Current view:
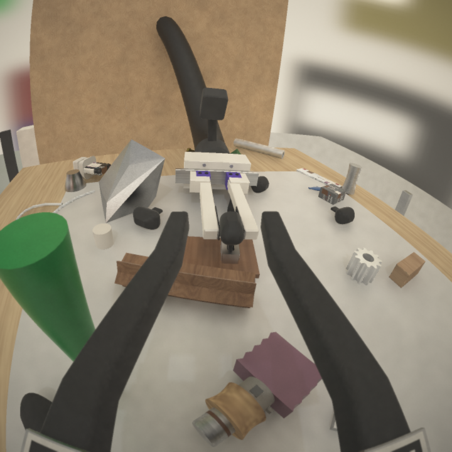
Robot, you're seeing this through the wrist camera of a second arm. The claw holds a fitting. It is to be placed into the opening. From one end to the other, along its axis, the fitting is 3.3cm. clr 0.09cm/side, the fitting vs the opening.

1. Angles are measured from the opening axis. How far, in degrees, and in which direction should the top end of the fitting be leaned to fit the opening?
3° to the right
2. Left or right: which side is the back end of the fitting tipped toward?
Left
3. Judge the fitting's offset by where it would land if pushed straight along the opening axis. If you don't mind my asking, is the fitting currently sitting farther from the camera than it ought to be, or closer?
closer
